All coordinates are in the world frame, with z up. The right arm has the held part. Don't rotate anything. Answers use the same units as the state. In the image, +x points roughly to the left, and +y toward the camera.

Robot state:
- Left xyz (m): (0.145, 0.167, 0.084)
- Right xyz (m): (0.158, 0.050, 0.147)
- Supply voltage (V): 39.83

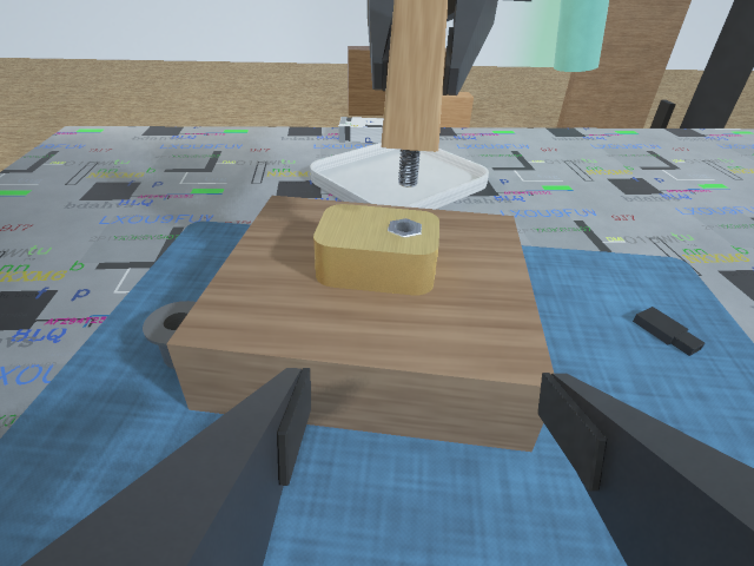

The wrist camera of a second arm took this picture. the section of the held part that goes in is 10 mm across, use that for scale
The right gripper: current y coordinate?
0.050 m
